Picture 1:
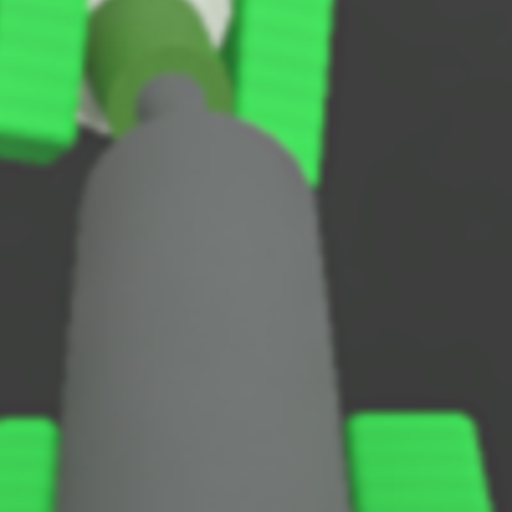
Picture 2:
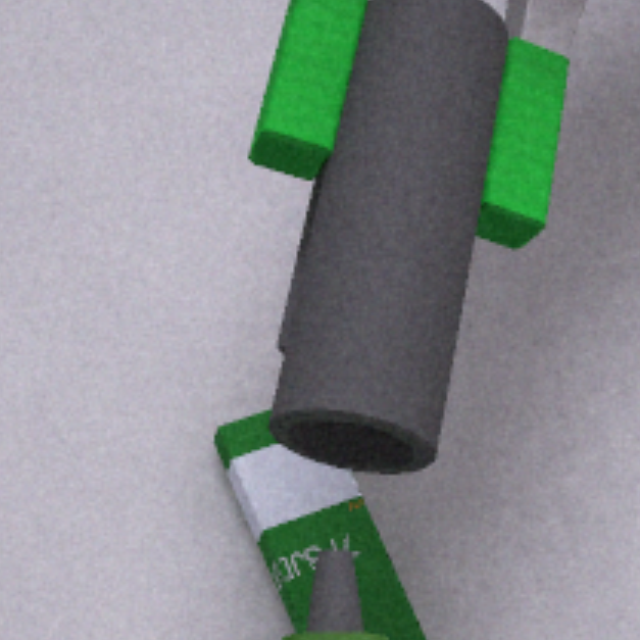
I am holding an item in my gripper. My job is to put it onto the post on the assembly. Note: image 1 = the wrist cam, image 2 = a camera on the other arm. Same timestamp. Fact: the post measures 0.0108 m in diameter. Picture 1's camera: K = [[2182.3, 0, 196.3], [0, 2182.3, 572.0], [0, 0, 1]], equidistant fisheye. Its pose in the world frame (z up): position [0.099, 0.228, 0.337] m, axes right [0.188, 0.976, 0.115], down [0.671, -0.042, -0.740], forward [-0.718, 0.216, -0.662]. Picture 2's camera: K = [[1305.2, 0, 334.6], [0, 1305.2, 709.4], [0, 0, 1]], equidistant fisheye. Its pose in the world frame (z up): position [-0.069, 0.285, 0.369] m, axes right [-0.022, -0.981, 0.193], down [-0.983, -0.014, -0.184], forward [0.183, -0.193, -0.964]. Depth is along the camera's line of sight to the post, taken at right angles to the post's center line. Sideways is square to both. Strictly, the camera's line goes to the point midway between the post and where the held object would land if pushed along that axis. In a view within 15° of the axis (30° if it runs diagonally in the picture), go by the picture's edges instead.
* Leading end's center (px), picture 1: (198, 215)
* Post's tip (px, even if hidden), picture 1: (191, 149)
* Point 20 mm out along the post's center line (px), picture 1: (252, 279)
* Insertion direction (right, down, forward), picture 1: [-0.20, -0.58, 0.79]
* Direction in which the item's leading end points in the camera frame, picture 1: [-0.01, -0.60, 0.80]
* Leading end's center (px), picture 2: (351, 445)
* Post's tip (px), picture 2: (335, 552)
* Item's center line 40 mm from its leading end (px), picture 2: (421, 96)
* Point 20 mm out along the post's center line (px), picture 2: (335, 347)
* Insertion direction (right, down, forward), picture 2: [0.00, 1.00, -0.07]
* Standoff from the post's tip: 10.4 mm
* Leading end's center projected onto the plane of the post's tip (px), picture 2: (351, 553)
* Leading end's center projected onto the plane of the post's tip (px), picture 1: (169, 151)
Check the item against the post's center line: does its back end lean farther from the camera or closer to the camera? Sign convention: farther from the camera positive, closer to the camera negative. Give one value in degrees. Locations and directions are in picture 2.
3
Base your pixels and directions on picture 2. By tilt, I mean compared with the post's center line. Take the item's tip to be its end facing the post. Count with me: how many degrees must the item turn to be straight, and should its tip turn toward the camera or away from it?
3 degrees, away from the camera.
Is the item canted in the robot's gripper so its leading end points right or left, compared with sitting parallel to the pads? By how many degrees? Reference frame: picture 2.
0°
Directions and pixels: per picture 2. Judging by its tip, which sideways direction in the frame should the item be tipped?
Right
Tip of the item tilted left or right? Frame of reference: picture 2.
Left
